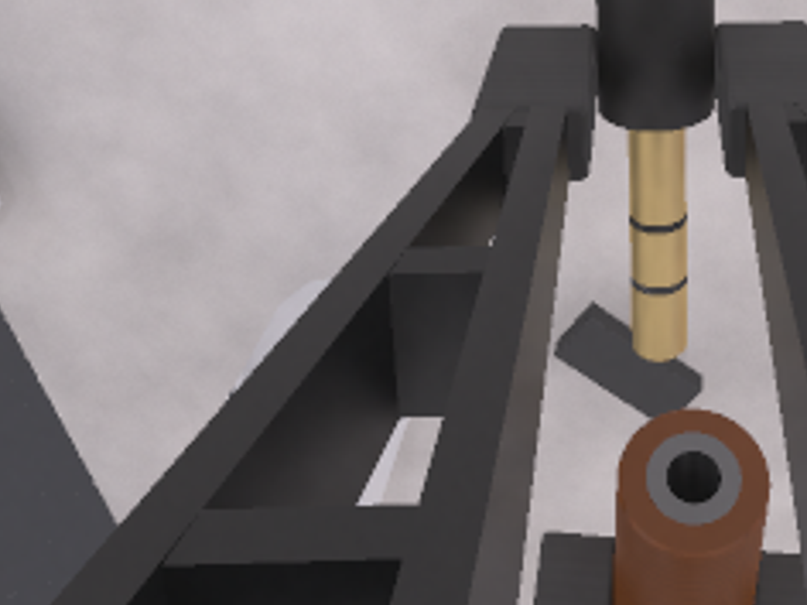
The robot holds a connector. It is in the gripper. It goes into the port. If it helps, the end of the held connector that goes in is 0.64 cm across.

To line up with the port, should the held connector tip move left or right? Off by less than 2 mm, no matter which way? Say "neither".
Right

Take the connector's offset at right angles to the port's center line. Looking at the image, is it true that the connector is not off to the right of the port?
Yes

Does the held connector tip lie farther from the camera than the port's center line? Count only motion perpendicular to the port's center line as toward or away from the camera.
Yes

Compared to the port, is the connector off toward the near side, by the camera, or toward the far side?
Toward the far side, 0.8 mm.

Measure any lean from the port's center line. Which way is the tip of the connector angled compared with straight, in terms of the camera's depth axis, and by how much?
Toward the camera, 18.8°

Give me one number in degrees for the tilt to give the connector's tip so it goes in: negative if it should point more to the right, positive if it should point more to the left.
+4.1°

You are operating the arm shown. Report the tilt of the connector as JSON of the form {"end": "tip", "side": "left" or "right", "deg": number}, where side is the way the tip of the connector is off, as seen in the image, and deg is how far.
{"end": "tip", "side": "right", "deg": 4.1}

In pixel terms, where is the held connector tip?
(659,349)

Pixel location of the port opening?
(693,477)

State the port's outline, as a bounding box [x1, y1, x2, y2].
[666, 451, 720, 504]

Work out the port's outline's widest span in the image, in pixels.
55

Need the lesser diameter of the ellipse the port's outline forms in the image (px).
52

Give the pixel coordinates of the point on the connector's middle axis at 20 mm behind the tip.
(657,190)

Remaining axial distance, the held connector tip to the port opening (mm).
23.3 mm

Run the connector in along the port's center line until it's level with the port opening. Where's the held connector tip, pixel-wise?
(653,467)

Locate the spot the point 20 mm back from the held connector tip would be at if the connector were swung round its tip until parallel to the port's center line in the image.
(666,230)
